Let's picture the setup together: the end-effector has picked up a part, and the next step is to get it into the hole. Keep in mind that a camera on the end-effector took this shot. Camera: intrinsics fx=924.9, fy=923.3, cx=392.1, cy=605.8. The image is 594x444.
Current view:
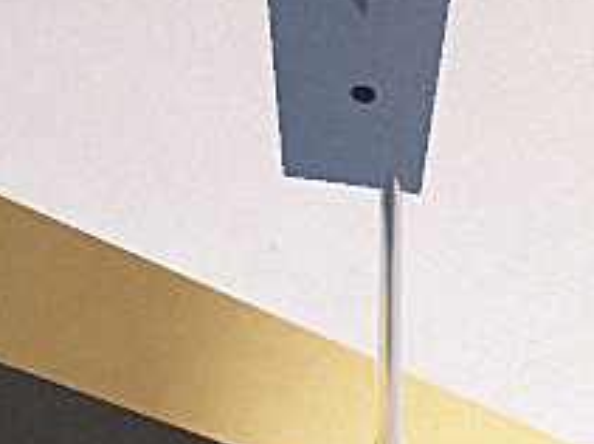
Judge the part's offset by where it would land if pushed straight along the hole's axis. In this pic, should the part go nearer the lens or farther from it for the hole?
Farther

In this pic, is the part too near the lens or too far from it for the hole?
Too near

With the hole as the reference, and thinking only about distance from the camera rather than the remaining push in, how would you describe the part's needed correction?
Further from the camera

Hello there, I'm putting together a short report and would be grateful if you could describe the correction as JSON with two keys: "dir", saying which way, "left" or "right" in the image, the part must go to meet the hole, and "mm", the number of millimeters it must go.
{"dir": "left", "mm": 4}

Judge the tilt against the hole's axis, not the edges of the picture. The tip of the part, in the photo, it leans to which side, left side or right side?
left

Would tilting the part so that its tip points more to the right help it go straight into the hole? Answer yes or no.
yes

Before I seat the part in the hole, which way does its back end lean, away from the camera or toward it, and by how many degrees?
Toward the camera, by 13 degrees.

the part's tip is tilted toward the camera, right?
no

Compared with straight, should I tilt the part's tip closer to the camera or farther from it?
Closer to the camera.
